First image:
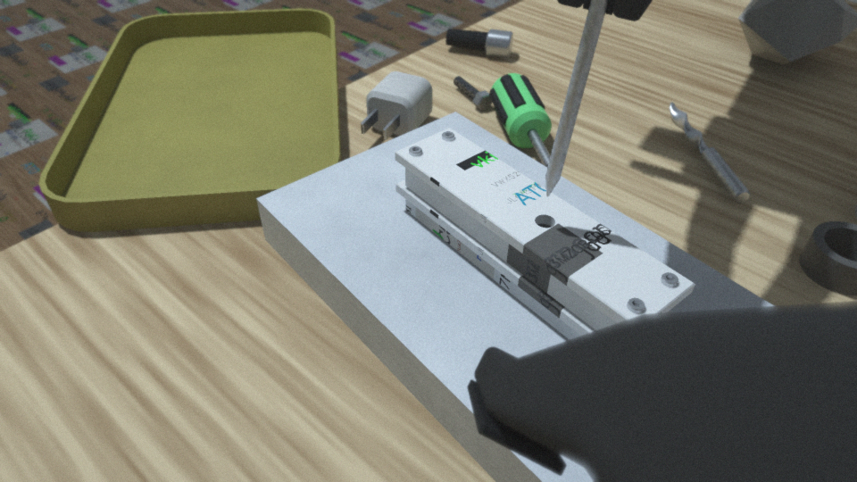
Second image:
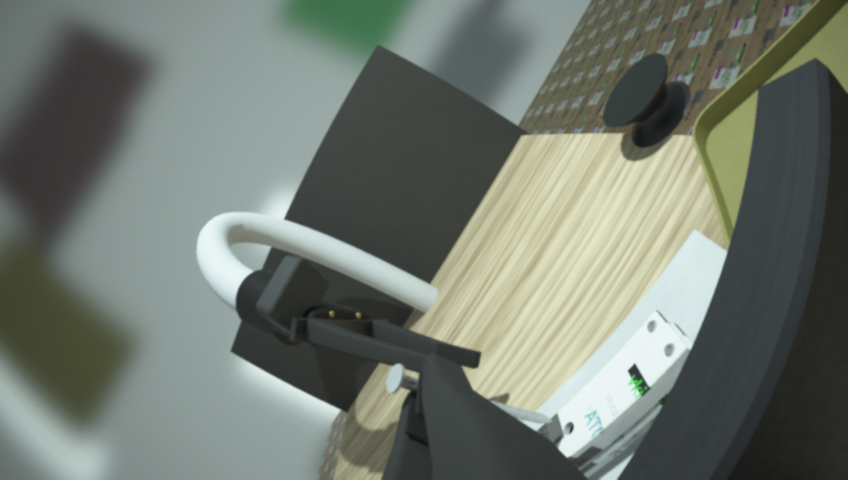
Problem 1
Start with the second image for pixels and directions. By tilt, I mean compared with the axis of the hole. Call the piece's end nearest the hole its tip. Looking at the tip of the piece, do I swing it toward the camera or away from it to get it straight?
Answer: Toward

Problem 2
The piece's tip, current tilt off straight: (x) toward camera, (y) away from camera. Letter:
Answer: y

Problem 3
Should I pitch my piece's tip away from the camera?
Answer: No.

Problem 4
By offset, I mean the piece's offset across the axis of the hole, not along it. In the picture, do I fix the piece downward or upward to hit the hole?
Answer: Fix it downward in the picture.

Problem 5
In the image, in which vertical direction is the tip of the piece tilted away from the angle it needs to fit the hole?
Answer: Up

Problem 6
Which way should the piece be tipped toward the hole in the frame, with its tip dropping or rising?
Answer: dropping
